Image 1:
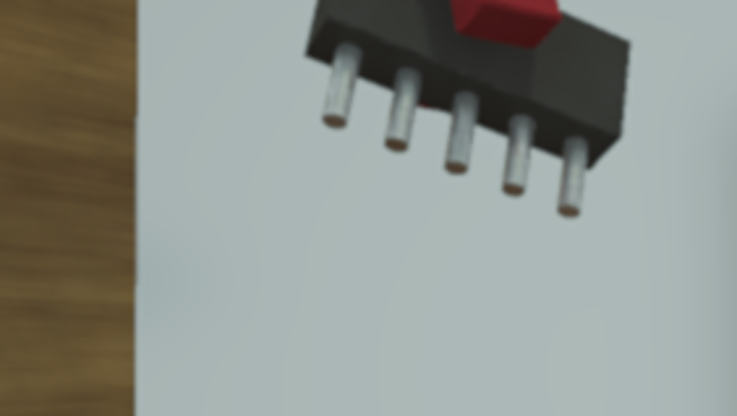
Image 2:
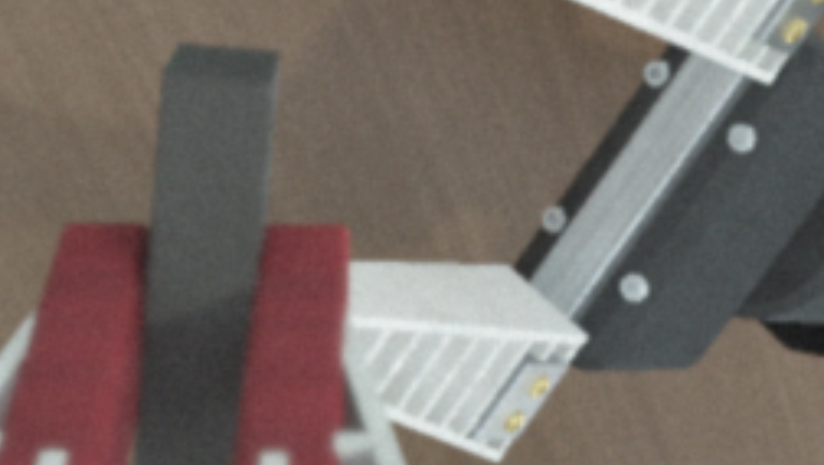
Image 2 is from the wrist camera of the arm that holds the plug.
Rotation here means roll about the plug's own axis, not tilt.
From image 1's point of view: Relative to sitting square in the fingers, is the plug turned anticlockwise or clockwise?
Anticlockwise
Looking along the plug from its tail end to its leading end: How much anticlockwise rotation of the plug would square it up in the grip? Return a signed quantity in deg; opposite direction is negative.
4.6
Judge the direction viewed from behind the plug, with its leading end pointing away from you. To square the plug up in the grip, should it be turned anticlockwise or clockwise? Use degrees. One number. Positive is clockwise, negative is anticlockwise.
-4.6
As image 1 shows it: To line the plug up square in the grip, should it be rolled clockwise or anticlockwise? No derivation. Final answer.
Clockwise
